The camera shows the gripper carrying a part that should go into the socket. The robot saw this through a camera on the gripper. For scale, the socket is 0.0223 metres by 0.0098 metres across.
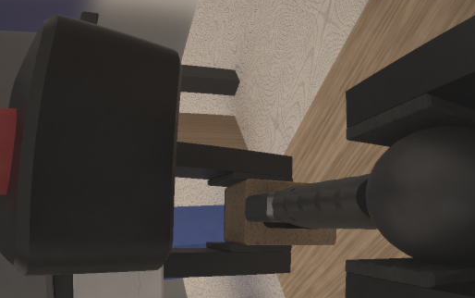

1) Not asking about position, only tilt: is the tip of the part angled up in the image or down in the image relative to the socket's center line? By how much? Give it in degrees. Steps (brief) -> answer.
Tip at (274, 209)
50 mm back along its center line: (399, 201)
If it were straight, that would be at (380, 198)
The difference has a component of 3.9 px down in the image
At about 5.35 px/mm, that's 3.9 / 5.35 = 0.7 mm
Its rear end leans asin(0.7 / 50) = 1° that way, so its tip points up in the image
=> Up, 1°

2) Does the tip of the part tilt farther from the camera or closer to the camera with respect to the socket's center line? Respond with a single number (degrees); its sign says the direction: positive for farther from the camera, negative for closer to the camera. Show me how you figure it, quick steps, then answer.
If it were straight, the part would be seen about 23° from end-on
It's seen about 29° from end-on
Its rear end leans 29 - 23 = 6° farther from the camera, so its tip points closer to the camera
=> -6

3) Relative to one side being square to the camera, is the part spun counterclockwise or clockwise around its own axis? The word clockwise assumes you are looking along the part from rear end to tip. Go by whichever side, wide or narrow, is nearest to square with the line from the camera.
Clockwise

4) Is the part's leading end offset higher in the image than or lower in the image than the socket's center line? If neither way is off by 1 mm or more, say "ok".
Higher

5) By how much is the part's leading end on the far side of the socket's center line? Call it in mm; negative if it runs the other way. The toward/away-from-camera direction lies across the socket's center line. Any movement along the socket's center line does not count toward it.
-8.7

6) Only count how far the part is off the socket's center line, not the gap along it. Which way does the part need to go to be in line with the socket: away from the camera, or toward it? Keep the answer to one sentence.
It needs to go away from the camera.

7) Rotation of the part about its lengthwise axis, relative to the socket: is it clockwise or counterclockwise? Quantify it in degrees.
0°

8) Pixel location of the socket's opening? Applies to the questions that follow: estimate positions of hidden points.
(294, 213)

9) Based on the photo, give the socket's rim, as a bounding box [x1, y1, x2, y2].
[262, 197, 323, 229]

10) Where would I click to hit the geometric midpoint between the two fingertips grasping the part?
(394, 202)

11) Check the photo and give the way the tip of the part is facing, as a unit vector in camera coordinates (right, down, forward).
[-0.46, 0.01, 0.89]

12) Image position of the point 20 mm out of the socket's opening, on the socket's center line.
(326, 211)

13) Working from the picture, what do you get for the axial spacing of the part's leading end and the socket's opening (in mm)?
4.0 mm

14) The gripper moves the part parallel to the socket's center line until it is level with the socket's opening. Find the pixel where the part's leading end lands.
(269, 210)

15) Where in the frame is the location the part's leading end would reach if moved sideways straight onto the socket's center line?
(299, 213)

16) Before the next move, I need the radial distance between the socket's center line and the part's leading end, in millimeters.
8.8 mm
